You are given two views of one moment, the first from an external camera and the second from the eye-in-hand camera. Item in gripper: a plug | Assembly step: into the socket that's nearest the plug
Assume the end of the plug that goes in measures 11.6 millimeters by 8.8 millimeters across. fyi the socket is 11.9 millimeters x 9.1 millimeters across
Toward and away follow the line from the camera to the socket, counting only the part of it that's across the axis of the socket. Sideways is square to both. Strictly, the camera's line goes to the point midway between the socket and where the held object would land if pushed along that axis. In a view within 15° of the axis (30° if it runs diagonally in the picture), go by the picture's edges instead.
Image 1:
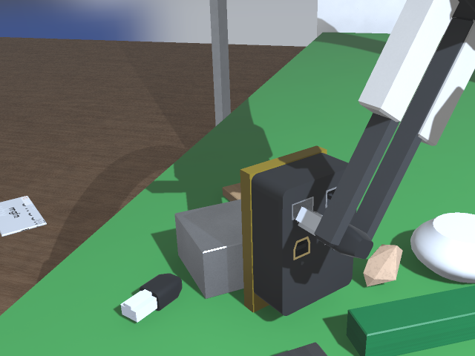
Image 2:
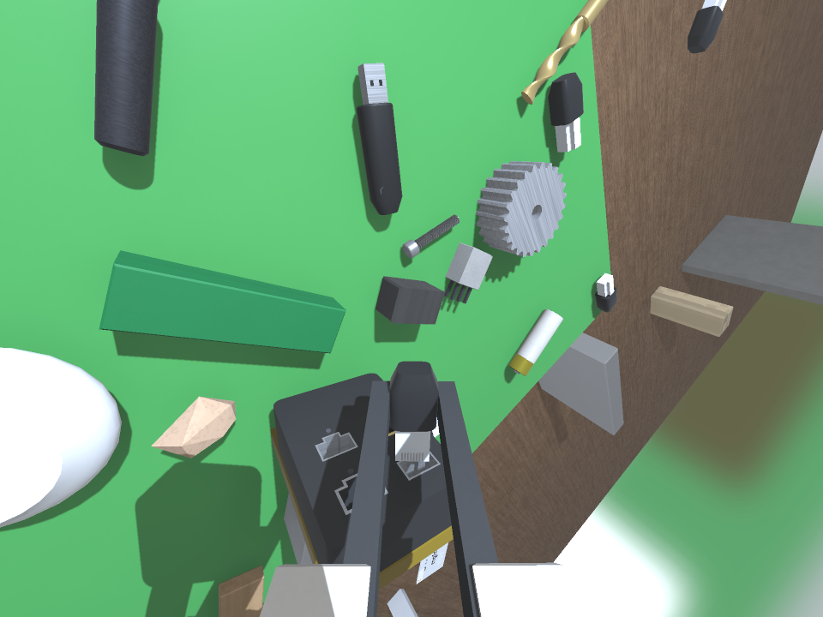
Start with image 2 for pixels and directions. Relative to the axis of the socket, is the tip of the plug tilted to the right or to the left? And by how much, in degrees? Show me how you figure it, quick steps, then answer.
Tip at (411, 454)
30 mm back along its center line: (414, 382)
If it were straight, that would be at (417, 384)
The difference has a component of 4.1 px to the left
At about 3.14 px/mm, that's 4.1 / 3.14 = 1.3 mm
Its back end leans asin(1.3 / 30) = 2° that way, so its tip points to the right
So: right, 2°
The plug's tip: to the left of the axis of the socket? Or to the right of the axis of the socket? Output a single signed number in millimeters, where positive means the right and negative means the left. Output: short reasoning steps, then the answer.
Tip at (411, 454), socket at (418, 463)
Gap along the axis ≈ 1.4 mm
Pushed straight in, it lands at (411, 457)
Its miss has a component of 7.4 px to the left
Scale that way ≈ 2.85 px/mm
Offset = 7.4 / 2.85 = 2.6 mm
So: -2.6
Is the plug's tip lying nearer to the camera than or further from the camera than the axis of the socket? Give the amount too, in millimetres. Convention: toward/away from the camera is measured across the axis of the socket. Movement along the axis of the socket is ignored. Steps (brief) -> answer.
Image 2: tip at (411, 454), socket at (418, 463)
Image 1: tip at (305, 215), socket at (302, 208)
Let g be the gap along the axis, d the offset away from image 2's camera, and s the offset to the right in image 2
s ≈ -2.6 mm
In image 2 it looks 2.6 mm out along the axis: 0.67 g + 0.74 d + 0.01 s = 2.6
In image 1 it looks 2.3 mm across the axis (down is positive): 1.0 d - 0.01 s = 2.3
Solving: g = 1.4 mm, d = 2.3 mm
So: further, 2.3 mm
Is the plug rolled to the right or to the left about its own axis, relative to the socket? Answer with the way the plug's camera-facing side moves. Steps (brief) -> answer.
Across its tip, its midline runs from (395, 454) to (428, 454)
Matched to the socket, that would run from (397, 461) to (425, 447)
So it's rolled about 32° to the left
So: left
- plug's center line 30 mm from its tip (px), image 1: (354, 243)
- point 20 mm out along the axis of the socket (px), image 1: (333, 224)
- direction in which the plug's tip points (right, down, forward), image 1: [-0.60, -0.36, 0.72]
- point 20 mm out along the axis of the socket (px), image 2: (422, 418)
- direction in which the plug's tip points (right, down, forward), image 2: [-0.02, 0.93, 0.37]
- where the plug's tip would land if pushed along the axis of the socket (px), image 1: (303, 214)
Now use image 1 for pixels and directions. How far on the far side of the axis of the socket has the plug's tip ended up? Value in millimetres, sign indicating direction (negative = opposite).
2.6
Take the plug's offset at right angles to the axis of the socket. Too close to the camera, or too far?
Too far.
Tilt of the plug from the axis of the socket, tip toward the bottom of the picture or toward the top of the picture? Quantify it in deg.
up, 2°
